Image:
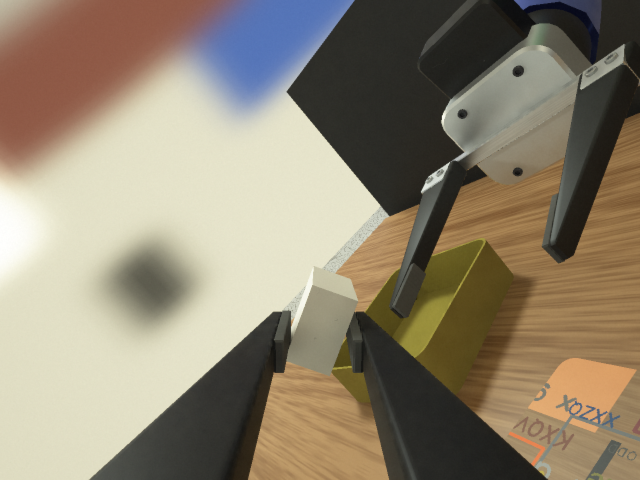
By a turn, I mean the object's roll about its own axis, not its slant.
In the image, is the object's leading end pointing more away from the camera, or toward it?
away
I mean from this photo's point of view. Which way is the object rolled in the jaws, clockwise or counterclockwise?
clockwise
